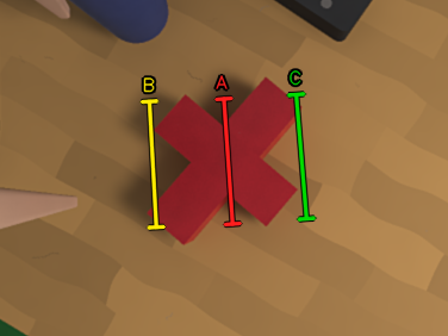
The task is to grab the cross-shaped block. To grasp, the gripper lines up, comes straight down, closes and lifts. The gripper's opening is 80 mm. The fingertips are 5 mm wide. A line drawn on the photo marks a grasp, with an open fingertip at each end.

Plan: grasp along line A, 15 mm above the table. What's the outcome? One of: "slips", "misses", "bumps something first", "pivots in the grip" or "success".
success
